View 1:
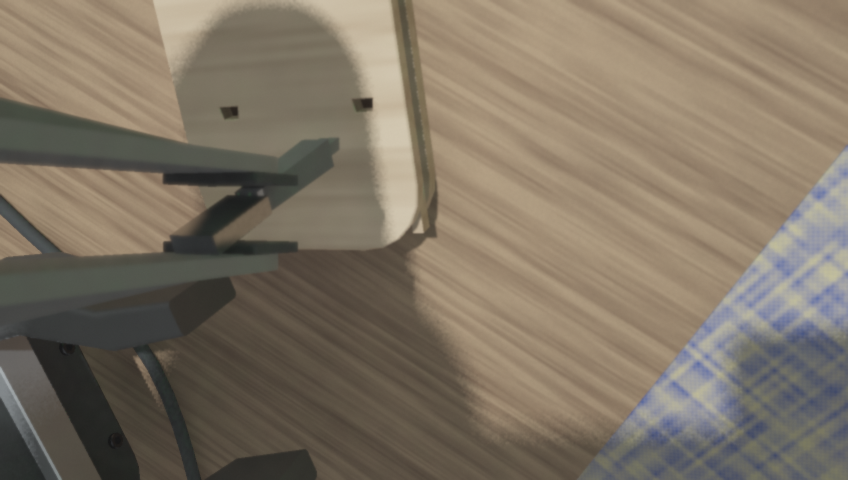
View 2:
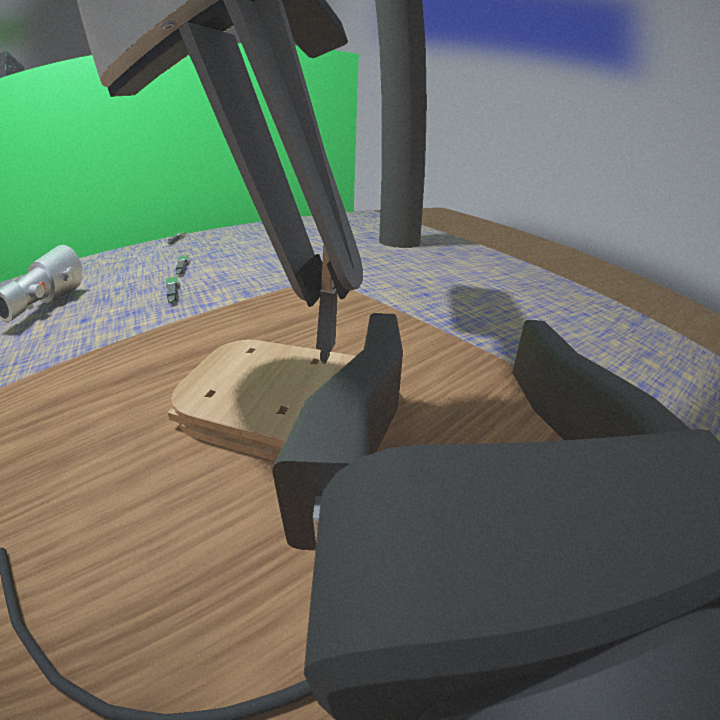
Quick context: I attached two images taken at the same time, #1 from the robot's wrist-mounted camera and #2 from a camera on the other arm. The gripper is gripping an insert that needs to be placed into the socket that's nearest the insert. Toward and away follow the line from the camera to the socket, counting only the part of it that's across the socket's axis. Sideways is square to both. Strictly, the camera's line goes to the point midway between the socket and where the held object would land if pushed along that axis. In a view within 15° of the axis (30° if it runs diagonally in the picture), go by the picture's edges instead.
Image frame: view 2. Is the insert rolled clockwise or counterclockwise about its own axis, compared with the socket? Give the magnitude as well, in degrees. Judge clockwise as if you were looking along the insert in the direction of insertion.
0°

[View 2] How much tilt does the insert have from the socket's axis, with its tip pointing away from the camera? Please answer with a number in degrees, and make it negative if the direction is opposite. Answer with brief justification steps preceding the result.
Tip at (324,362)
30 mm back along its center line: (328,304)
If it were straight, that would be at (323,302)
The difference has a component of 1.9 px towards the camera
At about 0.94 px/mm, that's 1.9 / 0.94 = 2.0 mm
Its tail end leans asin(2.0 / 30) = 4° that way, so its tip points away from the camera
Answer: 4

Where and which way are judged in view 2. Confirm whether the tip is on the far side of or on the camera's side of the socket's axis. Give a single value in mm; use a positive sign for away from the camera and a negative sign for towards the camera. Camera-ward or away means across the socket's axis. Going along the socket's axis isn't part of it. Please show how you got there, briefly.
View 2: tip at (324,362), socket at (315,361)
View 1: tip at (335,140), socket at (363,105)
Let g be the gap along the axis, d the offset away from view 2's camera, and s the offset to the right in view 2
s ≈ 4.5 mm
In view 2 it looks -0.8 mm out along the axis: 0.85 g + 0.53 d - 0.01 s = -0.8
In view 1 it looks 10.1 mm out along the axis: 0.48 g - 0.88 d + 0.04 s = 10.1
Solving: g = 4.6 mm, d = -8.8 mm
Answer: -8.8

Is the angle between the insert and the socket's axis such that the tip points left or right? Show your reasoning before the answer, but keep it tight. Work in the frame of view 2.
Tip at (324,362)
30 mm back along its center line: (328,304)
If it were straight, that would be at (323,302)
The difference has a component of 4.3 px right
At about 2.38 px/mm, that's 4.3 / 2.38 = 1.8 mm
Its tail end leans asin(1.8 / 30) = 3° that way, so its tip points left
Answer: Left
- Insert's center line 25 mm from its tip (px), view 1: (283,179)
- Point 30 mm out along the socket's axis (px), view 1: (304,138)
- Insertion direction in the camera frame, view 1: [0.35, -0.38, 0.86]
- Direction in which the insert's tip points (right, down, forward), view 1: [0.38, -0.45, 0.81]
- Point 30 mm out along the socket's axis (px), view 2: (313,304)
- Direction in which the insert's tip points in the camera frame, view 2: [-0.10, 0.81, 0.57]
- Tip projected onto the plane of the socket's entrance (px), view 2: (325,370)
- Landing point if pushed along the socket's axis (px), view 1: (343,135)
